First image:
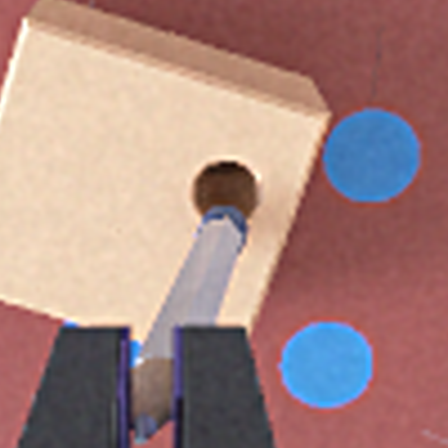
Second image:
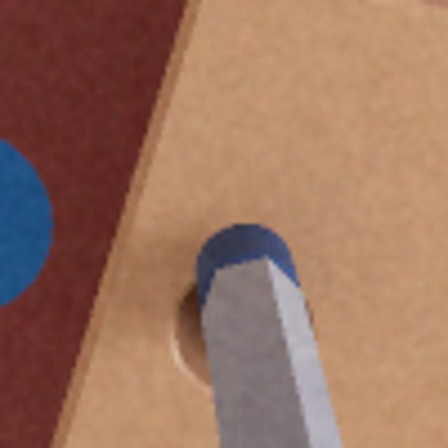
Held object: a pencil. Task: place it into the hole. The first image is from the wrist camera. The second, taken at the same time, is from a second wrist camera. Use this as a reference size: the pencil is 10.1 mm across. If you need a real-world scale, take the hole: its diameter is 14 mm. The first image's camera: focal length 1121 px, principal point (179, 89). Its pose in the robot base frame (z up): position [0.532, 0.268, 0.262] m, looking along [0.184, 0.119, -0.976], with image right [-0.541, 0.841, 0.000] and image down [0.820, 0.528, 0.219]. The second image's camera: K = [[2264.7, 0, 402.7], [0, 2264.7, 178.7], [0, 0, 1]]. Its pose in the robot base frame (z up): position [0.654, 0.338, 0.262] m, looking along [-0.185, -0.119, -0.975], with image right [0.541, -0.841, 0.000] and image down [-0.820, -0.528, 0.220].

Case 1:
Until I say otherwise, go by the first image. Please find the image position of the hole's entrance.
(226, 193)
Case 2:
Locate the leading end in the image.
(224, 228)
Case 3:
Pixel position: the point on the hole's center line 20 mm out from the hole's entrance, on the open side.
(231, 225)
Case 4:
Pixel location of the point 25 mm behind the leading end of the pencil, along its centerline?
(211, 260)
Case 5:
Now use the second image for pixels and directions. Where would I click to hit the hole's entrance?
(241, 333)
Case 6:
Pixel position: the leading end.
(243, 266)
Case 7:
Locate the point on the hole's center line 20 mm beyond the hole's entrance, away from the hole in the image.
(226, 393)
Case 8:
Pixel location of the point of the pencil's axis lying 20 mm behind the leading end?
(259, 340)
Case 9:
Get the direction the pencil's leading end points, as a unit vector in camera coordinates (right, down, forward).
[-0.14, -0.31, 0.94]
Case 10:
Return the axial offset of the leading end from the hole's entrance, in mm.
1
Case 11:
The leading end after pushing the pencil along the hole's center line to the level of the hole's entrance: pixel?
(244, 264)
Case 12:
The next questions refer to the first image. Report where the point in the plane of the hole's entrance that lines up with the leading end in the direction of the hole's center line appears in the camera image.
(224, 226)
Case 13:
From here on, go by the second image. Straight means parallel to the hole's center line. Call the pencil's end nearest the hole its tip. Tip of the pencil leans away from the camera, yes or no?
No
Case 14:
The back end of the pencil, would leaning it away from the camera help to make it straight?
No
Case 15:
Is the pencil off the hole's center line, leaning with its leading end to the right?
no
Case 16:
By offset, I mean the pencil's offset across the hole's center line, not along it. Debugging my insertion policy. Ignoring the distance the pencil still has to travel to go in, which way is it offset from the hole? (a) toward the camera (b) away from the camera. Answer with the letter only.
a
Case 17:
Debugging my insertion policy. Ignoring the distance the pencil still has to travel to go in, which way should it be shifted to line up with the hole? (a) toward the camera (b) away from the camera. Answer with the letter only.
b
